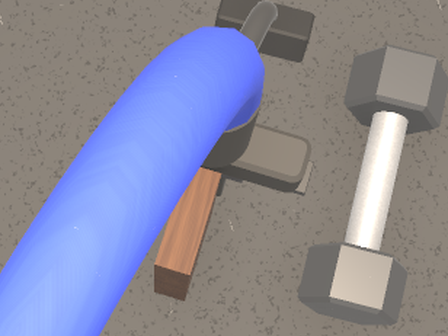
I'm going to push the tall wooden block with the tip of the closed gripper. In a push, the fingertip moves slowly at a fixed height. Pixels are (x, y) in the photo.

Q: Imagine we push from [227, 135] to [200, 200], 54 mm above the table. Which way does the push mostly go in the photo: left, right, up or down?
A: down

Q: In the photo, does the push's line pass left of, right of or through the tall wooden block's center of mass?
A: Through it

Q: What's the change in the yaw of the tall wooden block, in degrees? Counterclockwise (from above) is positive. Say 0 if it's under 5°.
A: 0
